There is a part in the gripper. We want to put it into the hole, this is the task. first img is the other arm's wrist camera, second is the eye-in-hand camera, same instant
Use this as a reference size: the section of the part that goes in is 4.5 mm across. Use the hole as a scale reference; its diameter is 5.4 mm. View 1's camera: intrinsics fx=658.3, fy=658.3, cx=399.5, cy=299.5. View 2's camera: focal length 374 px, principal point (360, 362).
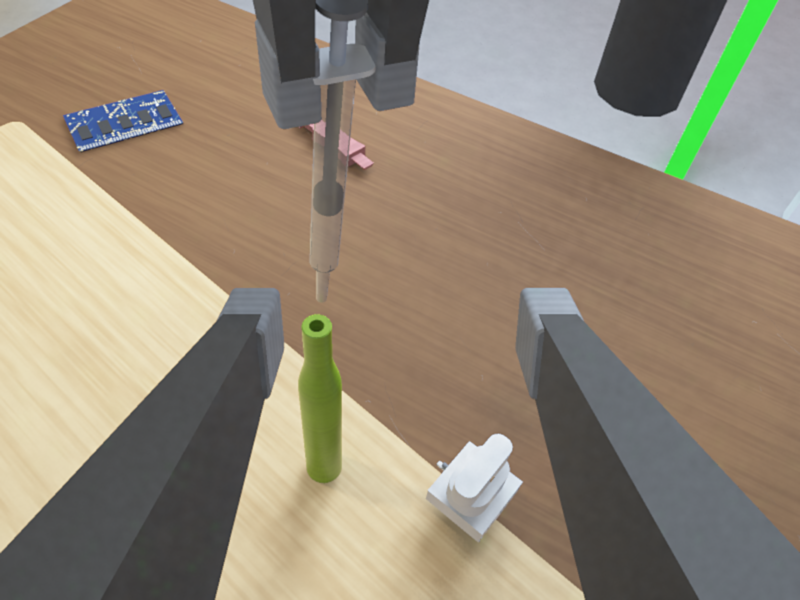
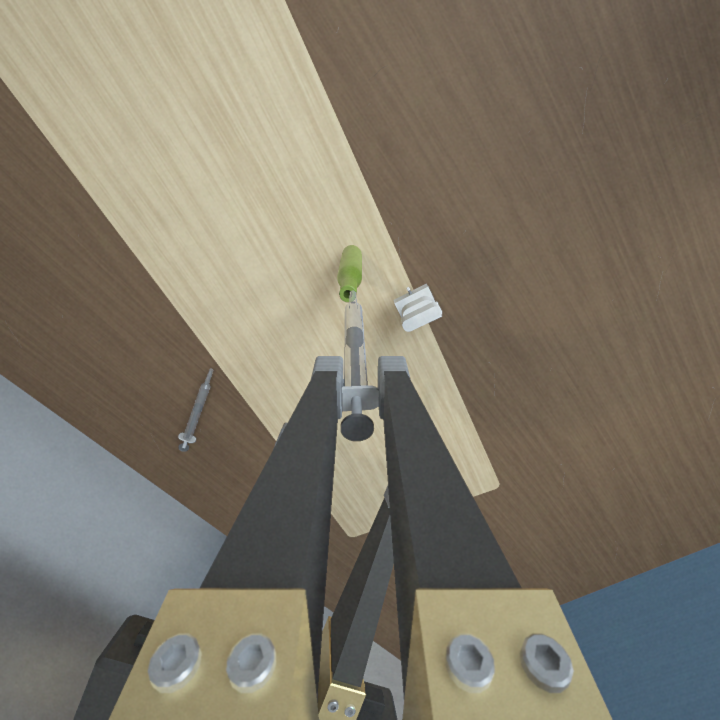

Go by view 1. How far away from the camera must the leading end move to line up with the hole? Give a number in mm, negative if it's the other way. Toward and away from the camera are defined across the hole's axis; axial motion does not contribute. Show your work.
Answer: View 1: leading end at (321, 298), hole at (316, 325)
View 2: leading end at (352, 293), hole at (347, 294)
Let g be the gap along the axis, d the offset away from view 1's camera, and s the offset to the right in view 1
s ≈ 2.2 mm
In view 1 it looks 9.3 mm out along the axis: 0.59 g + 0.81 d - 0.01 s = 9.3
In view 2 it looks -0.8 mm out along the axis: 0.29 g - 0.95 d + 0.15 s = -0.8
Solving: g = 10.0 mm, d = 4.2 mm
So: -4.2
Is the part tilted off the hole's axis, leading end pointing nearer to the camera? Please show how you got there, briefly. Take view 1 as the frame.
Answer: If it were straight, the part would be seen about 38° from end-on
It's seen about 33° from end-on
Its back end leans 38 - 33 = 5° nearer to the camera, so its leading end points further from the camera
So: no
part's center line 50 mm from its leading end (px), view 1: (328, 200)
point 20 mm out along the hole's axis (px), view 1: (314, 289)
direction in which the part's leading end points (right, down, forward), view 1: [-0.13, 0.54, 0.83]
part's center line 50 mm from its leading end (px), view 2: (354, 336)
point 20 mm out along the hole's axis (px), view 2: (346, 304)
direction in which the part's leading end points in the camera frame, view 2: [-0.03, -0.55, 0.84]
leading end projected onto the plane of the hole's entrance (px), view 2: (353, 288)
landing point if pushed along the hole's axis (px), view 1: (322, 315)
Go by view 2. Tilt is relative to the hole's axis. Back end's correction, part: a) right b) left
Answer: b
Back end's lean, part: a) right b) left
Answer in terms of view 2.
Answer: a
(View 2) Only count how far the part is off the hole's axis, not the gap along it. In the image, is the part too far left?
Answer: No
